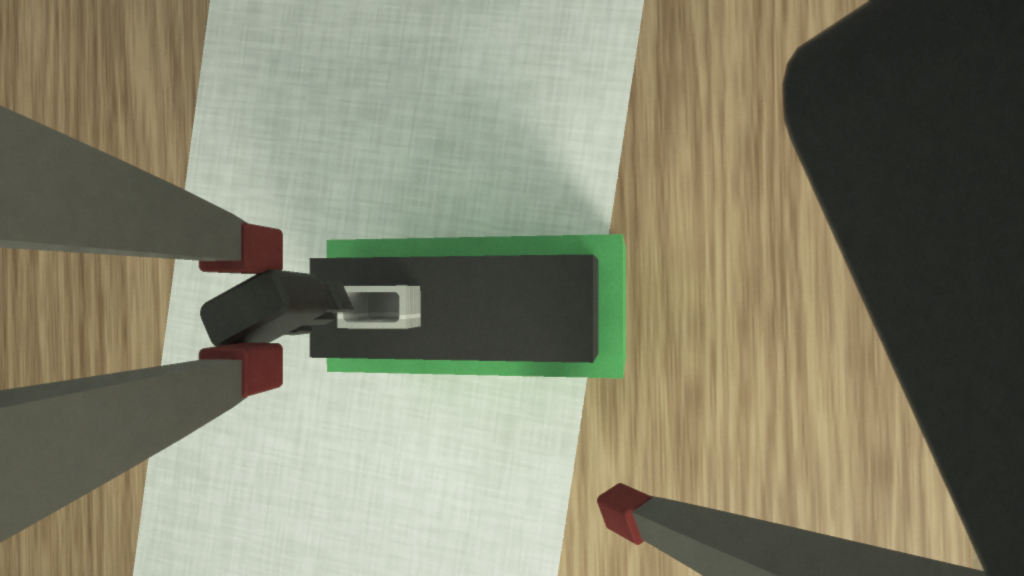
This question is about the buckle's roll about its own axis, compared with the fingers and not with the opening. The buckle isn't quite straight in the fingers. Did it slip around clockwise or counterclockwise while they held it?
It slipped around counterclockwise, 26.6 degrees.
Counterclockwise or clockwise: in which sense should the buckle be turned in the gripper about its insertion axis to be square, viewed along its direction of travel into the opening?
Clockwise
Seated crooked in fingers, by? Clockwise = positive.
-26.6°
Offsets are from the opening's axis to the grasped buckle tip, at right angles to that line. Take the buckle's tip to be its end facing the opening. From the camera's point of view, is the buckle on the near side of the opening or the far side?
The far side.
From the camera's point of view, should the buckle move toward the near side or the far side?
Toward the near side.
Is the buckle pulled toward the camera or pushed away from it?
pushed
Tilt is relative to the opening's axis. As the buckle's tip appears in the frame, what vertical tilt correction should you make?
Tip tilted up
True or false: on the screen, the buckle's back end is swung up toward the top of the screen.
True
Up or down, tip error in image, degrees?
Down 1.9°
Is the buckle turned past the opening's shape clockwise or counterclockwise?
counterclockwise
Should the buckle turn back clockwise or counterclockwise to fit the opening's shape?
clockwise
